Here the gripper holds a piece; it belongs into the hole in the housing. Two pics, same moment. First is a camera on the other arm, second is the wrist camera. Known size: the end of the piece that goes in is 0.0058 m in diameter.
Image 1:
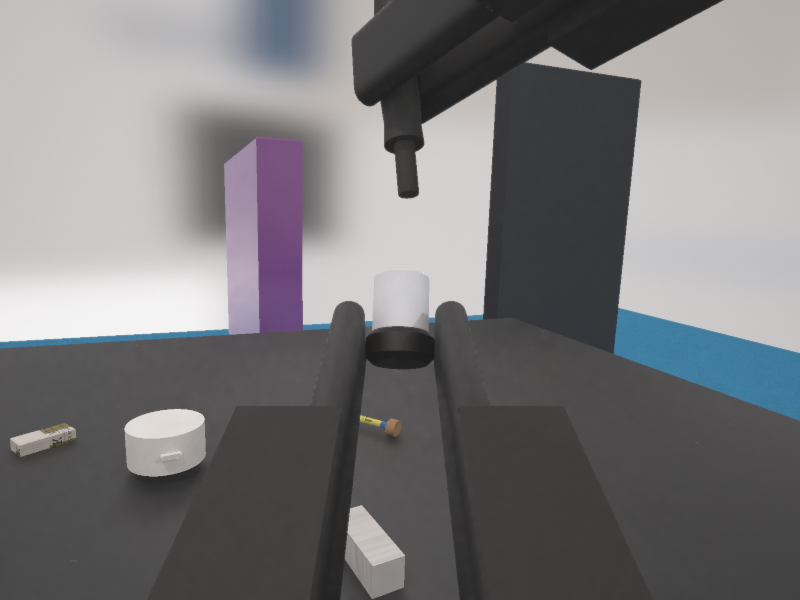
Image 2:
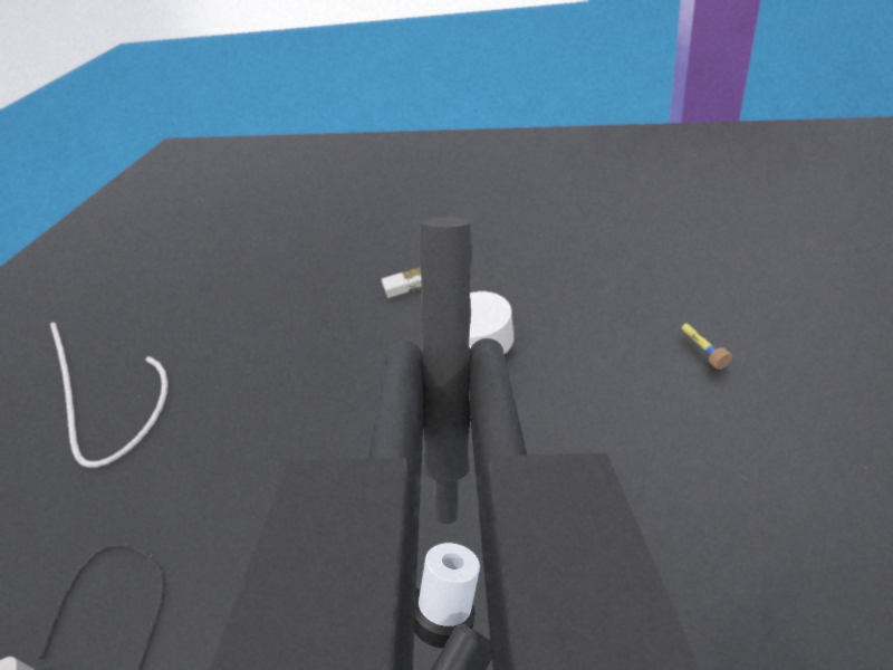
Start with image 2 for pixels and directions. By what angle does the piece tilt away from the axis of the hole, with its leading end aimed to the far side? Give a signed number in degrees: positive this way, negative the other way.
2
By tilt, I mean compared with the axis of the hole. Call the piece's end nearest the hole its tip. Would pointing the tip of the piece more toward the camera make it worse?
No
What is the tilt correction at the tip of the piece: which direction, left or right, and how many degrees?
Left, 8°
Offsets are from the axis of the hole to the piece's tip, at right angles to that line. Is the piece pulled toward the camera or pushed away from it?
pulled
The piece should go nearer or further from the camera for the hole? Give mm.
Further, 8.7 mm.
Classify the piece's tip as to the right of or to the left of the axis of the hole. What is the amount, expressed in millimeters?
3.7 mm left
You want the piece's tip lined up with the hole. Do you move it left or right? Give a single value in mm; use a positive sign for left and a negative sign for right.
-3.7
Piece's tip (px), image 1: (408, 194)
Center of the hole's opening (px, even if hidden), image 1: (401, 278)
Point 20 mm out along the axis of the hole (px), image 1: (403, 212)
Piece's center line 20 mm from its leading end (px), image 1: (402, 127)
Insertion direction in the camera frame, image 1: [-0.02, 0.95, -0.30]
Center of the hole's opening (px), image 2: (453, 561)
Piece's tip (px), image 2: (446, 516)
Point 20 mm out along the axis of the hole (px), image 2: (464, 501)
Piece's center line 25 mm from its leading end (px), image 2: (446, 430)
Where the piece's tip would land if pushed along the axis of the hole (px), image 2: (435, 580)
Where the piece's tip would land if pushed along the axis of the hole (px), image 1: (407, 266)
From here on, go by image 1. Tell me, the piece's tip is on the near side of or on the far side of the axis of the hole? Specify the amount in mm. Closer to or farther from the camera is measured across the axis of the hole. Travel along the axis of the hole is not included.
9.3 mm to the near side
